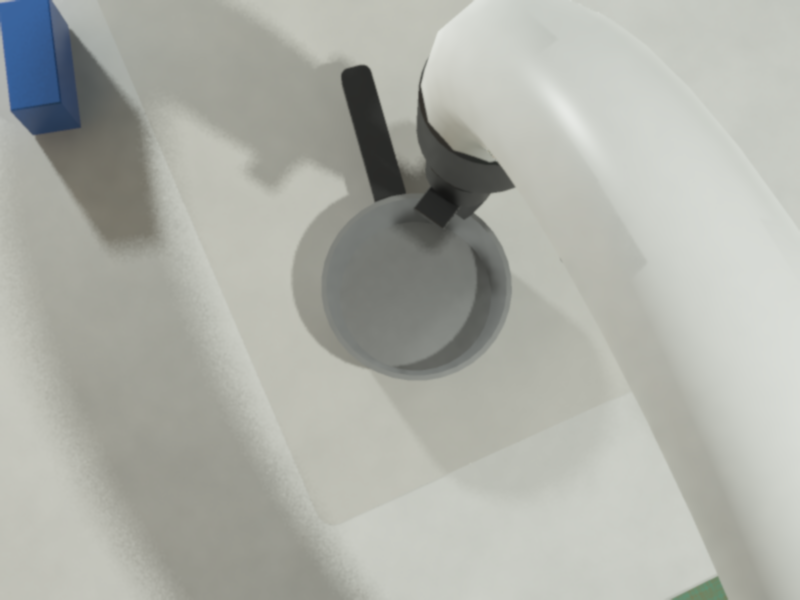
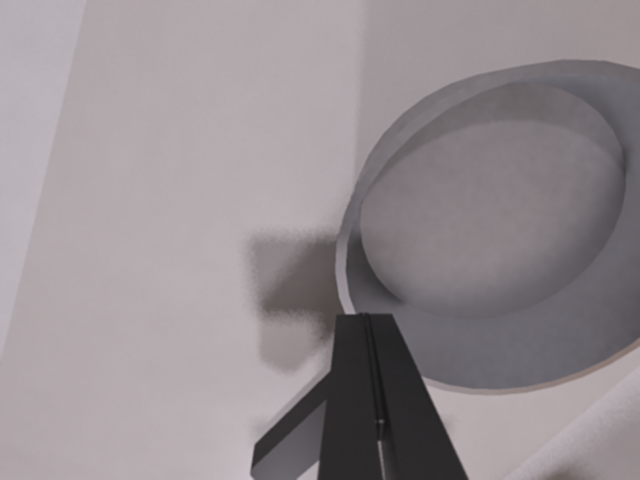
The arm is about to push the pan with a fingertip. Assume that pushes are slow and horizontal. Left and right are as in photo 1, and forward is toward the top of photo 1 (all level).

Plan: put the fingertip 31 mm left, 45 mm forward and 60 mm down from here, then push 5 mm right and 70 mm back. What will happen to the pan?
It slides, and turns clockwise by about 10° (seen from above).
